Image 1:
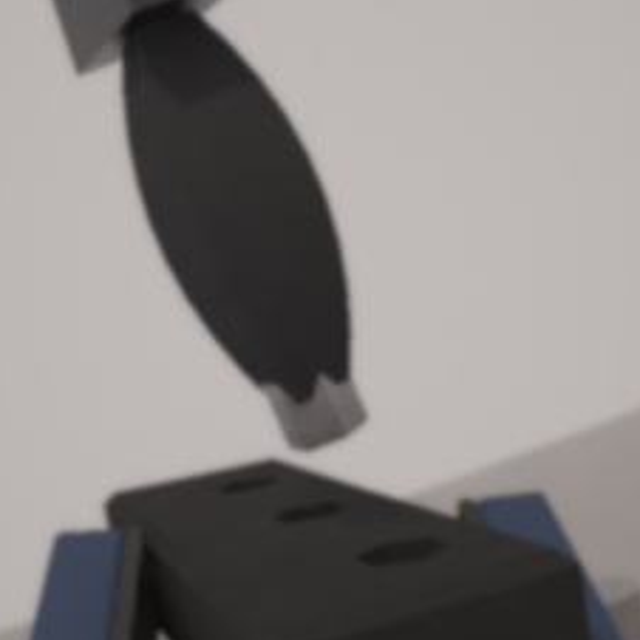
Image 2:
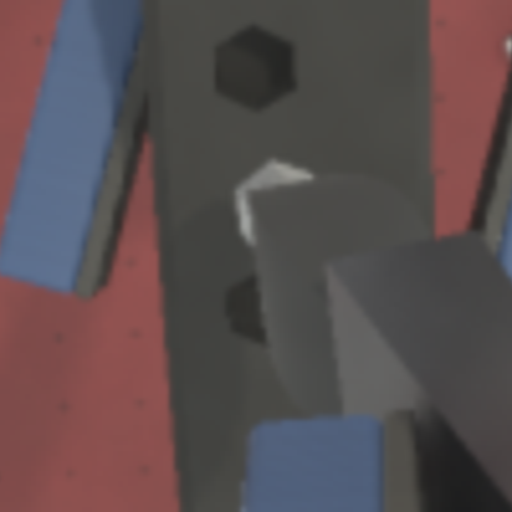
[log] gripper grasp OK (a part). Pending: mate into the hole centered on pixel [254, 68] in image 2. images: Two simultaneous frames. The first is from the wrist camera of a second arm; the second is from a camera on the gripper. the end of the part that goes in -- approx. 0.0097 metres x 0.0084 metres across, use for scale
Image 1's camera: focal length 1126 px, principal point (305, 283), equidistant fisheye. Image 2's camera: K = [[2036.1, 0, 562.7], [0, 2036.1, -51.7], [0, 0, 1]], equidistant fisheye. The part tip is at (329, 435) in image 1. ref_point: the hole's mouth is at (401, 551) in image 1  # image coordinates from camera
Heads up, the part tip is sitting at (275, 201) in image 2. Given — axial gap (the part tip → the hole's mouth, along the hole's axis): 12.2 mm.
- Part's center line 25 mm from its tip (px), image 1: (242, 231)
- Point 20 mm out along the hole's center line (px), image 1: (371, 366)
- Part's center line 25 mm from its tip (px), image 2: (339, 285)
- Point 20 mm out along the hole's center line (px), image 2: (253, 127)
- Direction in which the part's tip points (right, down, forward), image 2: [-0.37, -0.22, 0.90]
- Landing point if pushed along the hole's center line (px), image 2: (275, 162)
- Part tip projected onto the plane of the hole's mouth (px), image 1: (347, 538)
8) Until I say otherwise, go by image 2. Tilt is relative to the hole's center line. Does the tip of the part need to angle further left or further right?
Further right
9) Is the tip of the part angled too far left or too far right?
Too far left
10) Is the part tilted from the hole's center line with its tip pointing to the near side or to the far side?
Far side
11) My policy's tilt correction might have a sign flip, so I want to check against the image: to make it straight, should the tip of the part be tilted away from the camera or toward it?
The tip should be tilted toward the camera.
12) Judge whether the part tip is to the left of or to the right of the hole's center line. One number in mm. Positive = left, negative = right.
-2
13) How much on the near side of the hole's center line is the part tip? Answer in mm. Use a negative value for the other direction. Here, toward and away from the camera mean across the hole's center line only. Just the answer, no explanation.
-11
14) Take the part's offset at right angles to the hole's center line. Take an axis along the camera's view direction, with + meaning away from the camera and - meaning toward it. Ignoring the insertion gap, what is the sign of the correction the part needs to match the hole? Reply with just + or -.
-
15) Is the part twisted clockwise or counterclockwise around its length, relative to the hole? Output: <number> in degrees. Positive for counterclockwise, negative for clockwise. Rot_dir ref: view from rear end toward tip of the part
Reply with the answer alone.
4
